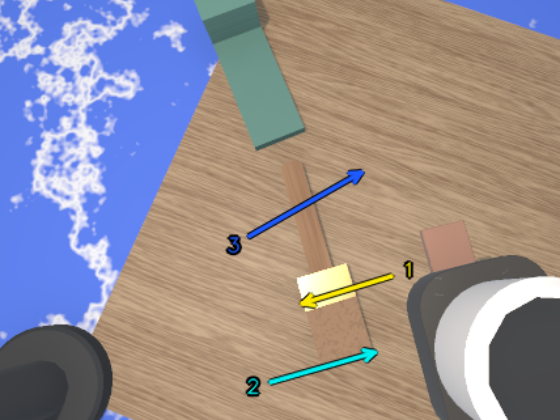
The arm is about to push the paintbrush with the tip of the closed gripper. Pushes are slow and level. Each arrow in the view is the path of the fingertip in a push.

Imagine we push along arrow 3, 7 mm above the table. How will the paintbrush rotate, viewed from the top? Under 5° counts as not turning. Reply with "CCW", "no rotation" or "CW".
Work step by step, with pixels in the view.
The push goes from (249, 236) to (361, 172).
In the view, it goes mostly right.
The center of mass is at (322, 274).
The push's line passes above the center of mass.
Pushing right, above the center of mass, turns it clockwise.
Answer: CW
